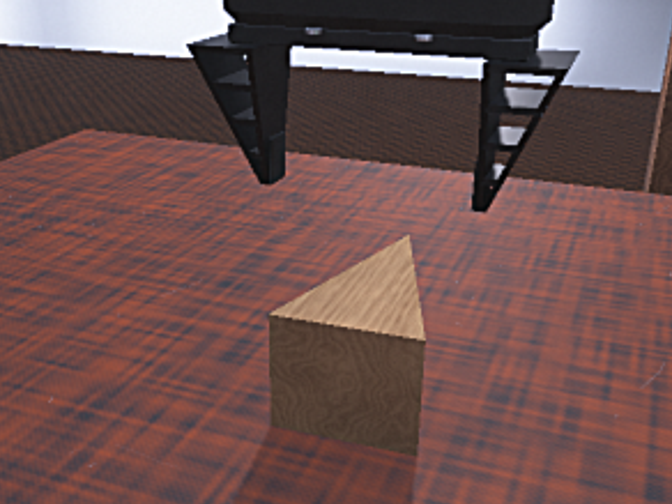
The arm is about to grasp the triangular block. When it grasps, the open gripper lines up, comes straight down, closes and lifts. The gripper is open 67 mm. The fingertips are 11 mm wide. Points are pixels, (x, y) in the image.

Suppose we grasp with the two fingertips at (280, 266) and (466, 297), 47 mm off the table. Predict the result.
The fingers miss it, and close on air.
